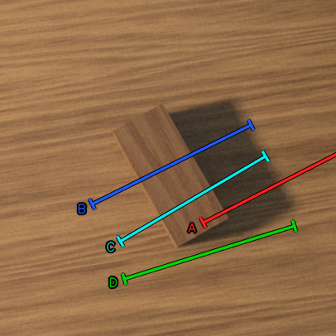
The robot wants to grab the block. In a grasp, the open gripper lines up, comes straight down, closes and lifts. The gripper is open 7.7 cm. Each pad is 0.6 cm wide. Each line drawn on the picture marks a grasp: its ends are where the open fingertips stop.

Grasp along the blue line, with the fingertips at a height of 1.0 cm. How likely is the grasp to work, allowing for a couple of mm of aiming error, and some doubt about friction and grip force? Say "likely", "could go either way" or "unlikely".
likely
